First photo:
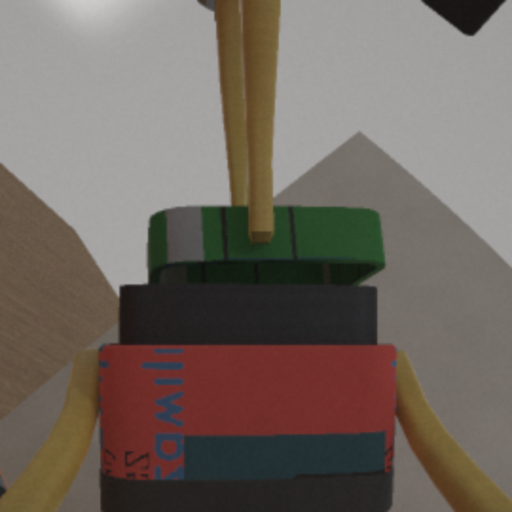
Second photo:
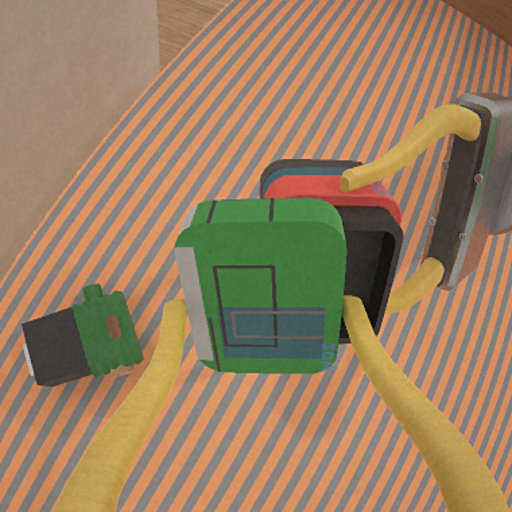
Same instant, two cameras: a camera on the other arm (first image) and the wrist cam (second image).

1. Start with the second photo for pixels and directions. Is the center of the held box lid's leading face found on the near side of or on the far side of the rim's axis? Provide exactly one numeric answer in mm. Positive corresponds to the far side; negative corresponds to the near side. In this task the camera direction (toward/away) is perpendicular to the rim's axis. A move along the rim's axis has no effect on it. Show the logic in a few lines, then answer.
The second photo: leading end at (265, 281), rim at (338, 289)
The first photo: leading end at (260, 283), rim at (243, 291)
Let g be the gap along the axis, d the offset away from the second photo's camera, and s the offset to the right in the second photo
s ≈ -22.3 mm
In the second photo it looks -10.2 mm out along the axis: 0.64 g + 0.76 d + 0.09 s = -10.2
In the first photo it looks 2.2 mm out along the axis: 1.0 g + 0.03 d + 0.07 s = 2.2
Solving: g = 4.2 mm, d = -14.3 mm
So: -14.3
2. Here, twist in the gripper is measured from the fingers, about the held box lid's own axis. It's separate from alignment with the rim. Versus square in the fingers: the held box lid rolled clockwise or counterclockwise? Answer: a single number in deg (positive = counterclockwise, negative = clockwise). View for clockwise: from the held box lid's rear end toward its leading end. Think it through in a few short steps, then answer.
Across its leading end, its midline runs from (194, 281) to (338, 281)
Square in the fingers, that would run from (193, 276) to (337, 286)
So it's rolled about 5° counterclockwise
So: 5
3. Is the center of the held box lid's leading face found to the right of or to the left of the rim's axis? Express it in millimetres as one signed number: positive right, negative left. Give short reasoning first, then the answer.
Leading end at (265, 281), rim at (338, 289)
Gap along the axis ≈ 4.0 mm
Pushed straight on, it lands at (264, 273)
Its miss has a component of 67.3 px left
Scale that way ≈ 3.02 px/mm
Offset = 67.3 / 3.02 = 22.3 mm
So: -22.3
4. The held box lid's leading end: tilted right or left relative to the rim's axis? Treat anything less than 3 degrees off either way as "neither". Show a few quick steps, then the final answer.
Leading end at (265, 281)
10 mm back along its center line: (263, 302)
If it were straight, that would be at (268, 301)
The difference has a component of 4.8 px left
At about 3.36 px/mm, that's 4.8 / 3.36 = 1.4 mm
Its rear end leans asin(1.4 / 10) = 8° that way, so its leading end points right
So: right
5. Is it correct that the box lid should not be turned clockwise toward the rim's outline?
No
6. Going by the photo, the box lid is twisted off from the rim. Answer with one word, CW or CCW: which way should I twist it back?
CW
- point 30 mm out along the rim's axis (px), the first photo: (242, 159)
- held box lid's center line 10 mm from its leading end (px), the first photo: (258, 246)
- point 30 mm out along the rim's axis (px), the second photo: (359, 352)
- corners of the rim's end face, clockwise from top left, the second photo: (286, 221), (406, 223), (376, 342), (276, 346)
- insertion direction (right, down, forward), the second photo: [0.01, -0.61, 0.79]
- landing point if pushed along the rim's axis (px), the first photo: (260, 298)
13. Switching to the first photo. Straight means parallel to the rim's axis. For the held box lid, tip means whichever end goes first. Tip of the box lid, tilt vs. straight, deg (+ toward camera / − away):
8°
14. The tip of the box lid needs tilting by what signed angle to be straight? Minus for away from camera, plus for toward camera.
-8°
